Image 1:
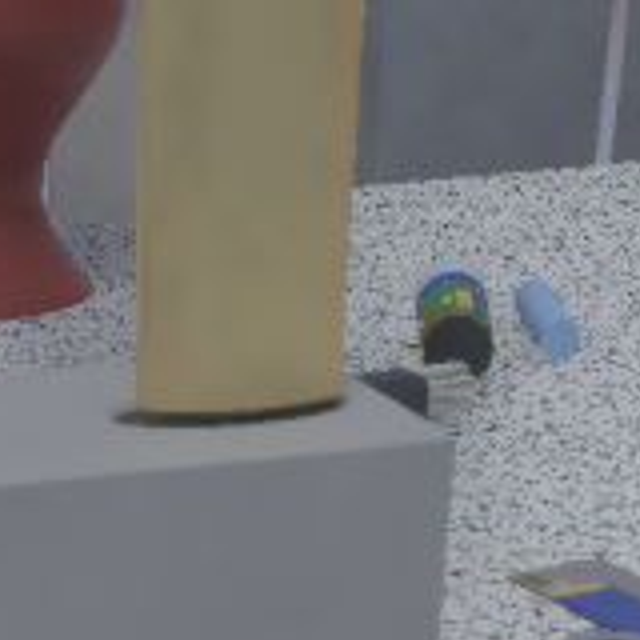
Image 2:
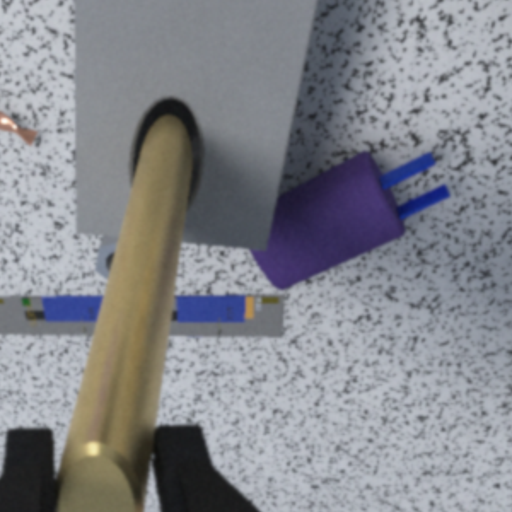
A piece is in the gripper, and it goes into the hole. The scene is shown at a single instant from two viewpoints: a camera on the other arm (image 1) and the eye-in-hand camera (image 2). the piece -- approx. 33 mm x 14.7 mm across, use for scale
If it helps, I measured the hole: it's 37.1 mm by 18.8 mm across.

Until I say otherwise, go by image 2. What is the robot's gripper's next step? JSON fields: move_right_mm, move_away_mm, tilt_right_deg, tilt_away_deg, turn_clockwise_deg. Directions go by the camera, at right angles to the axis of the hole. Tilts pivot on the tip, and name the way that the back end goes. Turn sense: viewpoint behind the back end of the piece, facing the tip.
{"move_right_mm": -0.1, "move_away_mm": -1.6, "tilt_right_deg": 0, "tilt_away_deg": 0, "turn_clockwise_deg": 0}

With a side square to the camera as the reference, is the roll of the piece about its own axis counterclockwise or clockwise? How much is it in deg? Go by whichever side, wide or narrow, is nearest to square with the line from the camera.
Counterclockwise, 6°
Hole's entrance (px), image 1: (229, 406)
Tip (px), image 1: (239, 405)
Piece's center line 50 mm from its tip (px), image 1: (251, 43)
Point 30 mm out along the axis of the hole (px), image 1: (235, 197)
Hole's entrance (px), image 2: (166, 164)
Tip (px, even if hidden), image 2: (165, 170)
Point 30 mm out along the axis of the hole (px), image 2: (154, 220)
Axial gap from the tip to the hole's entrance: 0.2 mm
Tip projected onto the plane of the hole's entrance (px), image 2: (165, 170)
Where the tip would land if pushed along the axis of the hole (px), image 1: (239, 406)
